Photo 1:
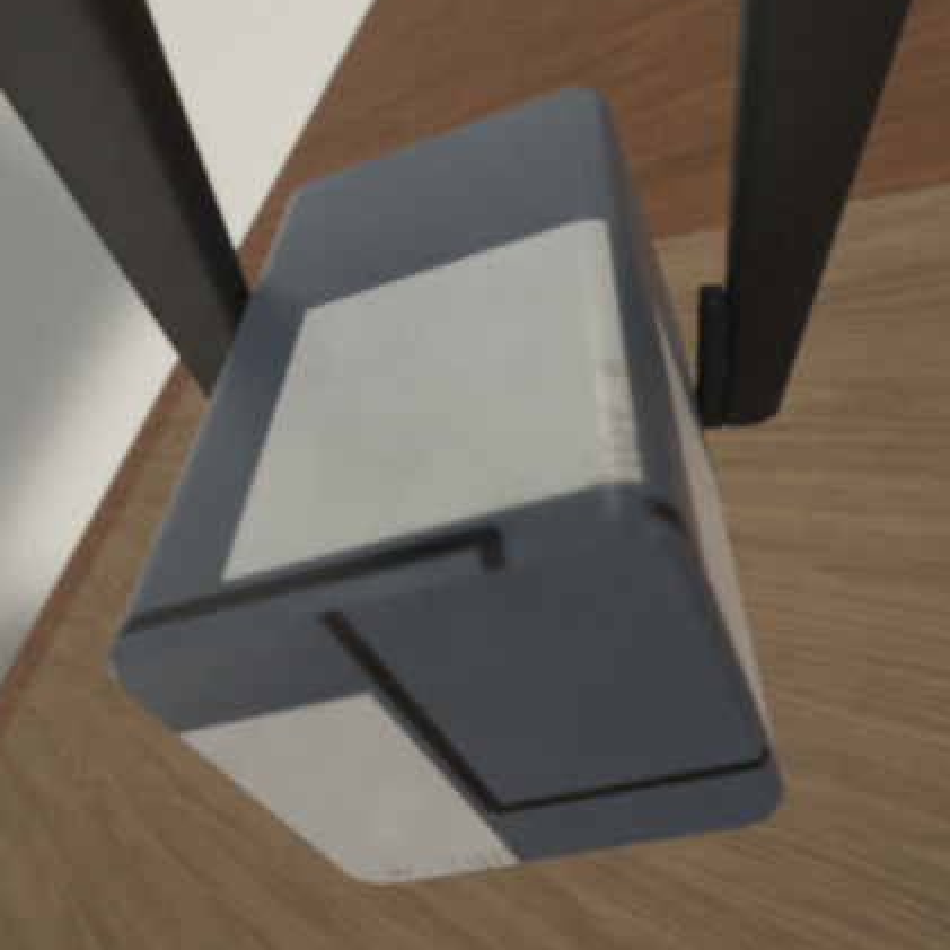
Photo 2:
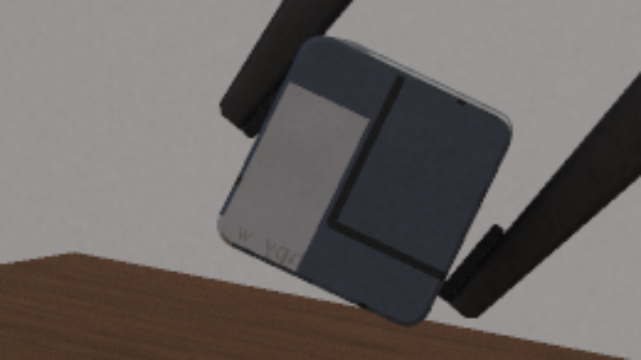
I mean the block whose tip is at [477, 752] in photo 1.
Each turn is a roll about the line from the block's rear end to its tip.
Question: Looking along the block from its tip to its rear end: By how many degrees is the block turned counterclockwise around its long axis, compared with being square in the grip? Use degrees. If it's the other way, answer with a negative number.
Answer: 15
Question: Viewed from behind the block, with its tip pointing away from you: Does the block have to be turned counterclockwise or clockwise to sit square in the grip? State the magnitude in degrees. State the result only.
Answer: 15° counterclockwise
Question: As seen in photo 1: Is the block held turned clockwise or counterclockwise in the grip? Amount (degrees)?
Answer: 15° counterclockwise
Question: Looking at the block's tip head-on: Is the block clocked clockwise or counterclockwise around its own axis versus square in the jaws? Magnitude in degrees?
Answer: 15° counterclockwise
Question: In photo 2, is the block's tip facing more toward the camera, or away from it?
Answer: toward
